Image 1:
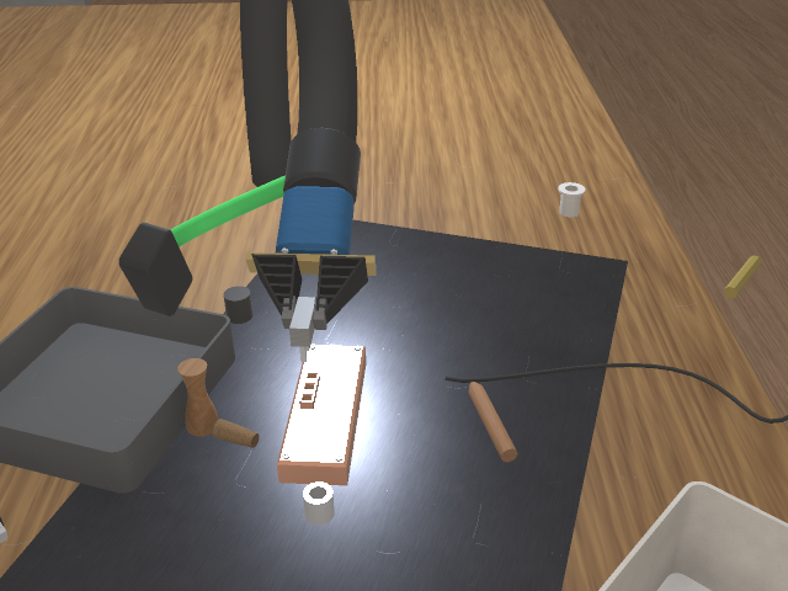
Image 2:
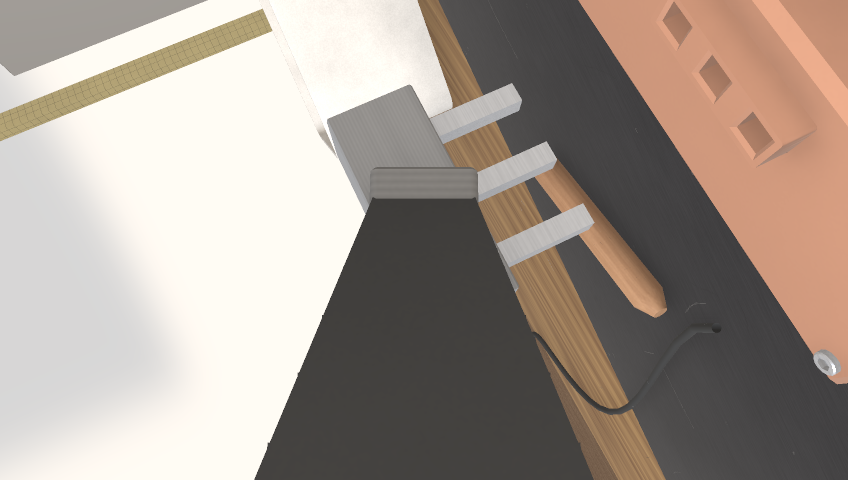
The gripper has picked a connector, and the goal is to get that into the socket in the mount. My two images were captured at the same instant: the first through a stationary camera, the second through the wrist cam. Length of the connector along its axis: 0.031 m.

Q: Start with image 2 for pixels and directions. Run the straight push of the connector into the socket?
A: Yes. It's lined up and straight, so slide it straight in.
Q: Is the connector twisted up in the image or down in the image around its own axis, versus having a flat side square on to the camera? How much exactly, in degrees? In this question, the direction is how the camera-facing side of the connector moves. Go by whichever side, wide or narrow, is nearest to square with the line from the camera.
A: up, 18°
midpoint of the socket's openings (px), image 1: (309, 386)
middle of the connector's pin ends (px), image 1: (306, 349)
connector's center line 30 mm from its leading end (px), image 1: (303, 314)
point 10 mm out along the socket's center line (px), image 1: (308, 375)
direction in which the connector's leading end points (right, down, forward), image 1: [0.01, 0.83, 0.56]
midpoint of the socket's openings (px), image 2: (711, 77)
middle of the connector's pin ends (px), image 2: (549, 154)
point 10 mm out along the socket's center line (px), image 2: (662, 100)
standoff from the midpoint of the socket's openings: 32.2 mm
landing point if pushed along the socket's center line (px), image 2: (712, 79)
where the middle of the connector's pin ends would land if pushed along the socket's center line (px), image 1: (309, 385)
